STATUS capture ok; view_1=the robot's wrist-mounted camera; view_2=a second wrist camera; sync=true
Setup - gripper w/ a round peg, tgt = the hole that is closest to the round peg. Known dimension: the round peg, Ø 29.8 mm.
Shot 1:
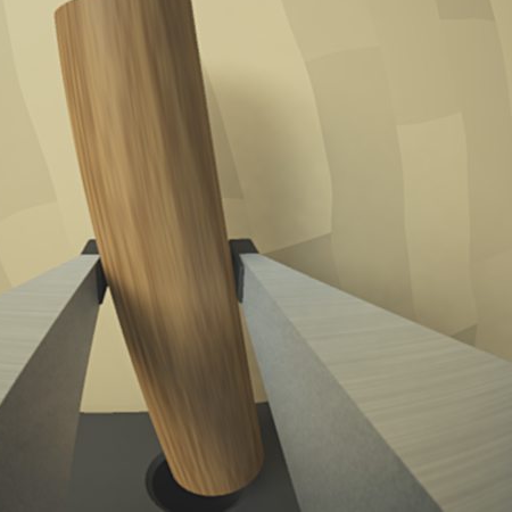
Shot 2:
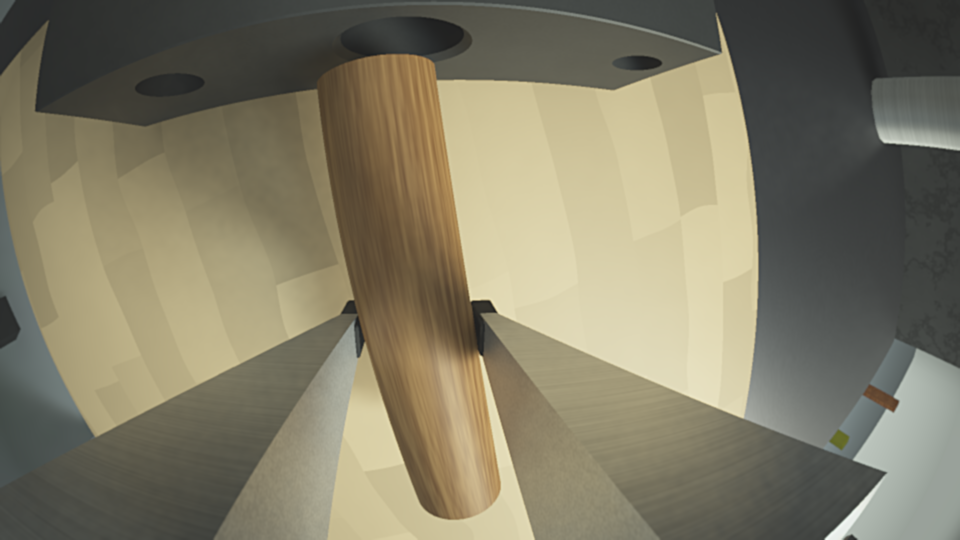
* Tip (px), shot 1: (216, 458)
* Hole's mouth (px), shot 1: (198, 476)
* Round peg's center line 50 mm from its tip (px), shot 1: (184, 335)
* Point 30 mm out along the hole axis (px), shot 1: (189, 414)
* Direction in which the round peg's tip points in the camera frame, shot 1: [0.14, 0.95, 0.26]
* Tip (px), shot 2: (375, 76)
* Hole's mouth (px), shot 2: (402, 45)
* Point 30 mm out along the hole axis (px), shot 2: (404, 159)
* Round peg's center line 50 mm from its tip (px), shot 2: (406, 269)
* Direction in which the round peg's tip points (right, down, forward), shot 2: [-0.14, -0.96, -0.24]
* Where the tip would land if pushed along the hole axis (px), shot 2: (375, 47)
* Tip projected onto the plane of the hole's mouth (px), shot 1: (218, 473)

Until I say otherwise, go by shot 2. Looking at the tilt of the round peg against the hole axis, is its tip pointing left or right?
Left

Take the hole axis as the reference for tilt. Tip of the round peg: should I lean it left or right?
Right.

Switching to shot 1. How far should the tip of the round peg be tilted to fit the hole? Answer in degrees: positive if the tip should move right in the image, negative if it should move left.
-6°
